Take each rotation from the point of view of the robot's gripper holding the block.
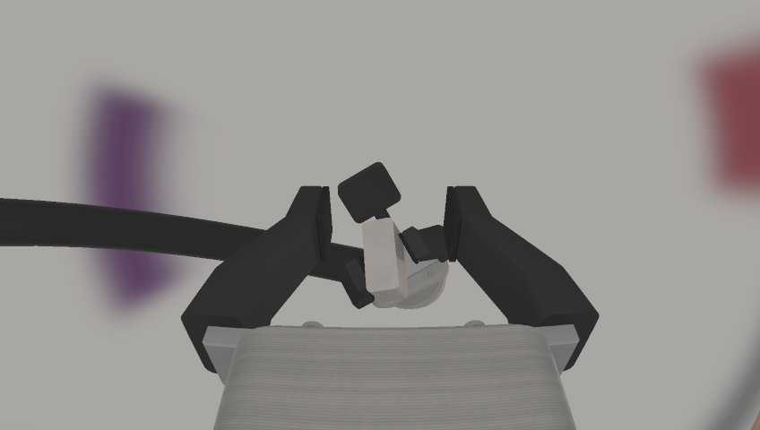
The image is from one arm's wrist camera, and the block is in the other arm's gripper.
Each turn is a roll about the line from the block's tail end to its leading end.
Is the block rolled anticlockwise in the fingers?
yes
